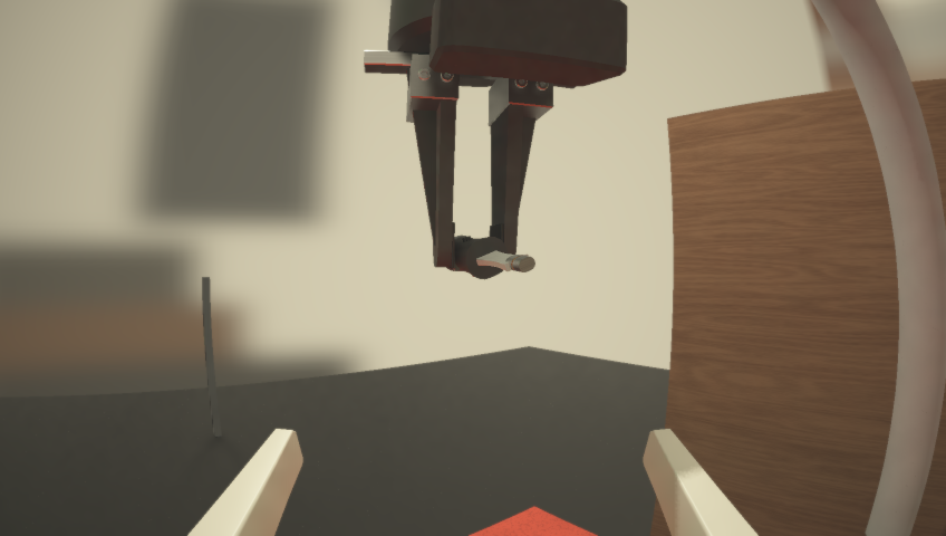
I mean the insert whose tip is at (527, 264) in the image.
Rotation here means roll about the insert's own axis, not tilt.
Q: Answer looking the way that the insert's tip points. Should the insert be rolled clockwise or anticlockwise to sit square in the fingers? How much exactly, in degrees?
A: anticlockwise, 22 deg

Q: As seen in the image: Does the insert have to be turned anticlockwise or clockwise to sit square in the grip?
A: clockwise

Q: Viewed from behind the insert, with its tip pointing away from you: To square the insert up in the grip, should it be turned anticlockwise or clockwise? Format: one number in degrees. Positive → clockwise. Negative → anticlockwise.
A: -22

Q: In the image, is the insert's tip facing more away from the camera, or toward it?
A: toward

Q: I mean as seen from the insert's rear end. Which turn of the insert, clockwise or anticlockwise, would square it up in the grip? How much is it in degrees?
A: anticlockwise, 22 deg
